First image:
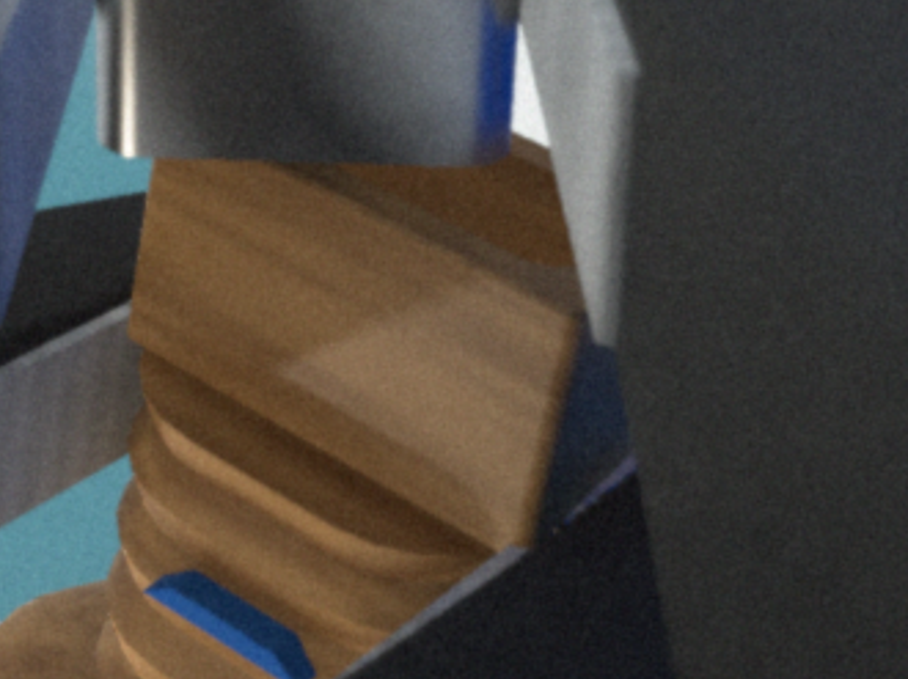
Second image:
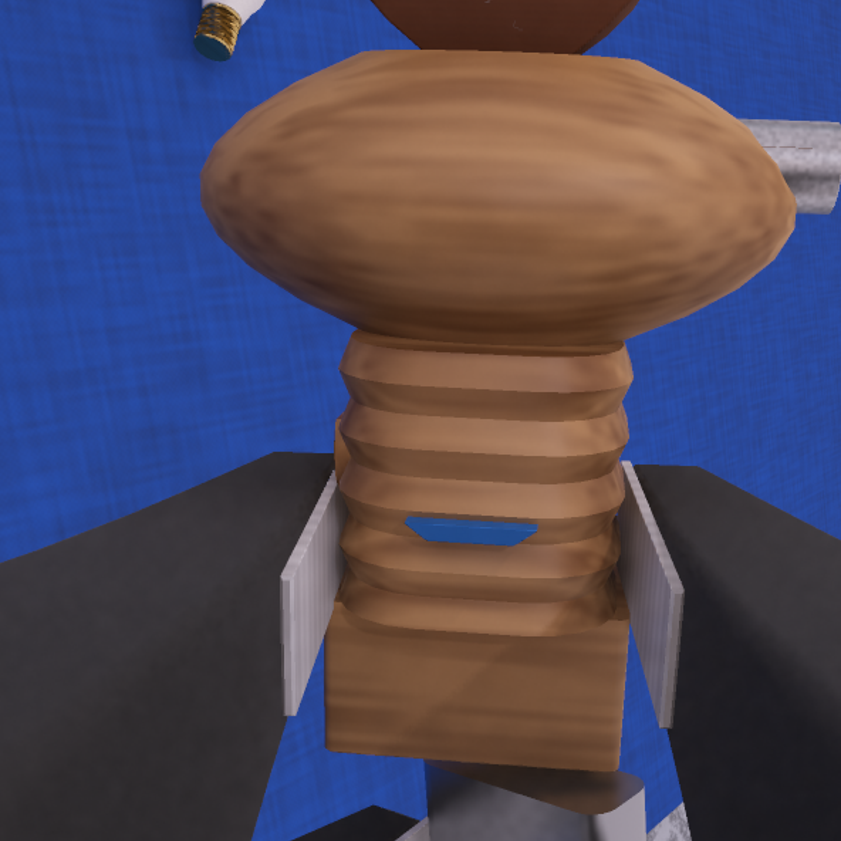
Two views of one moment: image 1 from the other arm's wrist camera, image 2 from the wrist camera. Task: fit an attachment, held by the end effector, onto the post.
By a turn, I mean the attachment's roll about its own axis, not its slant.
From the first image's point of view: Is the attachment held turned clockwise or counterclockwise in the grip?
counterclockwise
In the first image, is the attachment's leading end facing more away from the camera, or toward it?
toward
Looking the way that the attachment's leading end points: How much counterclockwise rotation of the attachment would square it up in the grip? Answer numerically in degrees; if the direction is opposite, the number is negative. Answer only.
4.6
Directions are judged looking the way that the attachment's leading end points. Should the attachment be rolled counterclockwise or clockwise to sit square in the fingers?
counterclockwise
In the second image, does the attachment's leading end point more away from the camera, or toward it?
away
